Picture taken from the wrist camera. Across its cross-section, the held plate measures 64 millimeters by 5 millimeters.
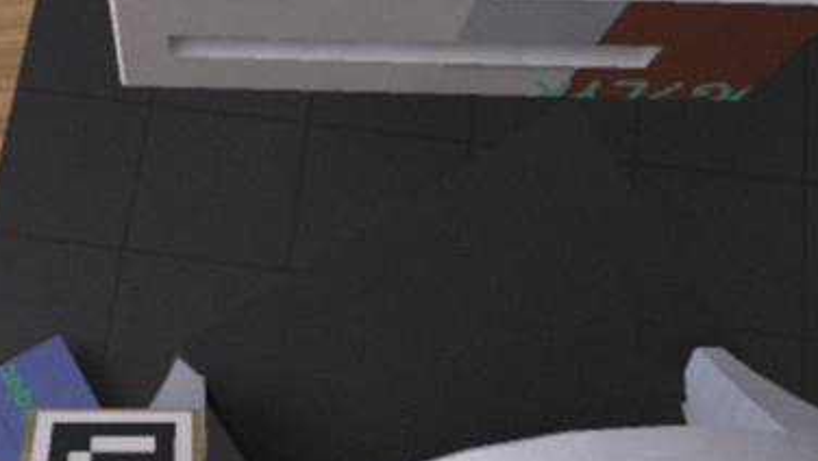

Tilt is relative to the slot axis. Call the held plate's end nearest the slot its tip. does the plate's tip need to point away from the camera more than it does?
yes

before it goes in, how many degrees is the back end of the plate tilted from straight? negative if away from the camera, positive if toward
-14°

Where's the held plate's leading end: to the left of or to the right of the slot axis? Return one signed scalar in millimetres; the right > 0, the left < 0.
-4.3

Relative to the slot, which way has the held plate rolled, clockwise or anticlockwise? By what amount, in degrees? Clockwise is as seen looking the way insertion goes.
9 deg clockwise

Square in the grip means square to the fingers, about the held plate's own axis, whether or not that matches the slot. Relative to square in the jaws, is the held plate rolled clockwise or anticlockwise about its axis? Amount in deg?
11 deg clockwise

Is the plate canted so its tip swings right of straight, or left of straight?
Left

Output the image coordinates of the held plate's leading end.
(378,221)

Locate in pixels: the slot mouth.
(411,51)

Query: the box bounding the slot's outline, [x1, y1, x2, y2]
[168, 35, 663, 67]

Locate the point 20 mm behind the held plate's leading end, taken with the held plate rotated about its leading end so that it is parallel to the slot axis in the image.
(378,372)

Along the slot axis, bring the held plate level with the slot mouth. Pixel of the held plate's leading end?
(378,50)

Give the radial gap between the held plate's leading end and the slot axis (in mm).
4.4
